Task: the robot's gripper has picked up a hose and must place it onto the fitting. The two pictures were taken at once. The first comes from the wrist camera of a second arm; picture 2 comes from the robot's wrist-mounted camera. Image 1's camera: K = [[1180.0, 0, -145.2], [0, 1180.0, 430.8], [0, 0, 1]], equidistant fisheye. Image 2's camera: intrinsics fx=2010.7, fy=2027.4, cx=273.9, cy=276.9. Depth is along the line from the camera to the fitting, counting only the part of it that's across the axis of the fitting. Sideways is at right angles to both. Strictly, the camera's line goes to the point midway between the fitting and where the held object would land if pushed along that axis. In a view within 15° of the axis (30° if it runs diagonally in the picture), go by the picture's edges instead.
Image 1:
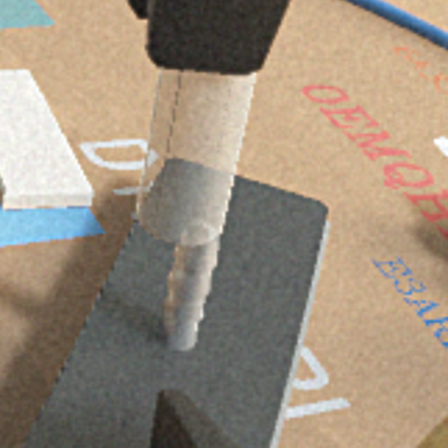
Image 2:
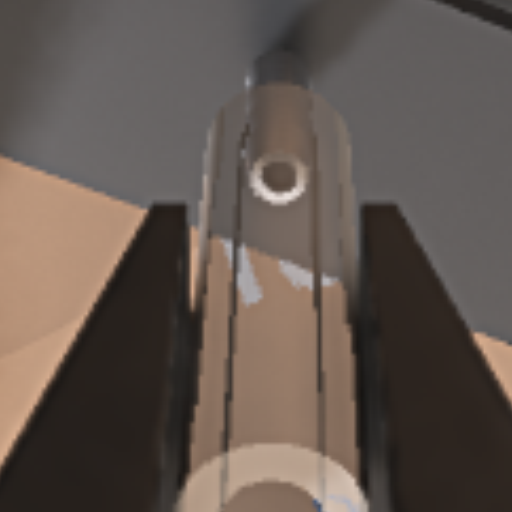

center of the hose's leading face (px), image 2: (278, 147)
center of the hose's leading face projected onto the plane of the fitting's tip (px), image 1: (176, 229)
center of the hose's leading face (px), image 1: (178, 221)
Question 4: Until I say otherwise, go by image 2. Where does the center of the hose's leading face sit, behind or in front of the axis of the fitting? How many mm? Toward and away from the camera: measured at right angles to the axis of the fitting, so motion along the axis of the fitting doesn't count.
in front, 3.4 mm
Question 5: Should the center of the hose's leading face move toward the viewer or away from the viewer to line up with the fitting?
away
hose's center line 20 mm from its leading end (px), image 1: (204, 85)
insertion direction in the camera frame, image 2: [0.00, -0.51, 0.86]
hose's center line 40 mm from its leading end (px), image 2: (273, 433)
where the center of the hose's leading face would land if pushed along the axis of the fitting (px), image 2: (278, 139)
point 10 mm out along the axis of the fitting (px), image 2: (279, 239)
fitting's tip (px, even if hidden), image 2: (279, 177)
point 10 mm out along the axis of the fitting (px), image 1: (217, 166)
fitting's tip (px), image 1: (201, 231)
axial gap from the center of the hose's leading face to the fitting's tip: 1.4 mm
